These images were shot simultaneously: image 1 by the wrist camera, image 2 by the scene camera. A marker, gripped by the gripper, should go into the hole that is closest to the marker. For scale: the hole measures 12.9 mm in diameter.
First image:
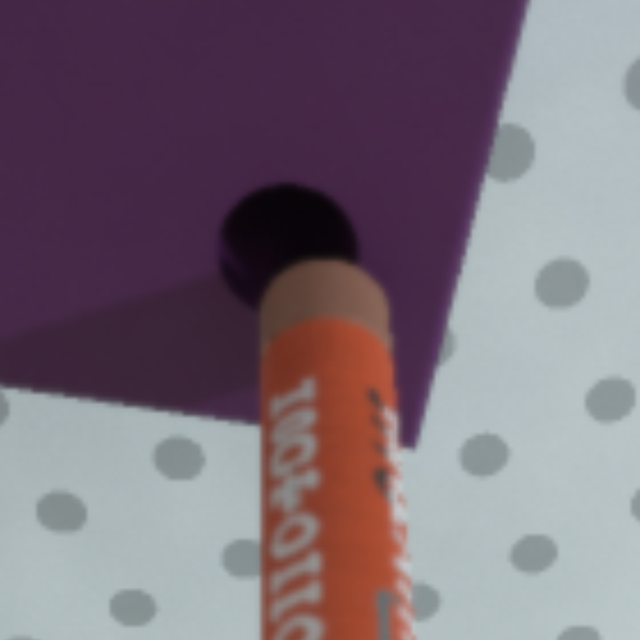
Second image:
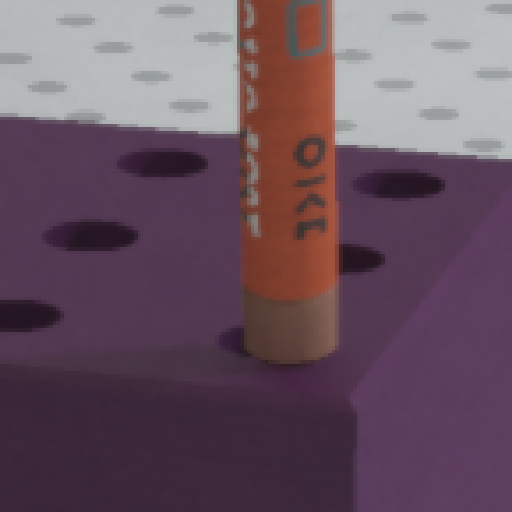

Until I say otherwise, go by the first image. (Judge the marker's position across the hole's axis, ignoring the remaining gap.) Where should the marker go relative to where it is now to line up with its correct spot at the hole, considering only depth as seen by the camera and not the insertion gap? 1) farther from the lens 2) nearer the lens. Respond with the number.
2

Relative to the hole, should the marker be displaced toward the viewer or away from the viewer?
Toward the viewer

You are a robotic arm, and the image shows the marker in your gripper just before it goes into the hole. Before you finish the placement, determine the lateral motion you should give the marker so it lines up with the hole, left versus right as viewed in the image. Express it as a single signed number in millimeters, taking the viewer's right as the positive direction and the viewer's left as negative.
-3.0 mm

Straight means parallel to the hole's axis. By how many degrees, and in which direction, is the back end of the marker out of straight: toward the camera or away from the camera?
8°, away from the camera
